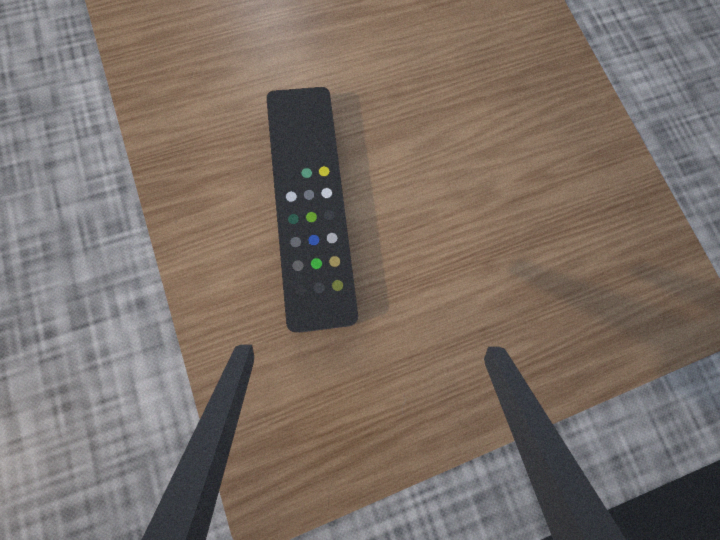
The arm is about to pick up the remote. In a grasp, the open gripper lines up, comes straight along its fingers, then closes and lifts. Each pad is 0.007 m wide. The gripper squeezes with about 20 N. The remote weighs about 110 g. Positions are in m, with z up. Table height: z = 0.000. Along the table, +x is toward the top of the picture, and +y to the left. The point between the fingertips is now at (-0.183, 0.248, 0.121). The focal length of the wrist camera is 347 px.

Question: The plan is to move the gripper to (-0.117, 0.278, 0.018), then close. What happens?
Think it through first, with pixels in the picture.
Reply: Open fingertips: (252, 241) and (372, 244)
Their height above the table: 0.018 m
Way in: clear.
The fingers overlap it by 0.005 m from their tips.
Width at the pads: 0.046 m
Once gripped, the pads press on it about 10° from head-on.
Weight: about 110 g
Center of mass: (310, 205)
The pads can hold that.
Answer: It's held firmly, and lifts cleanly.
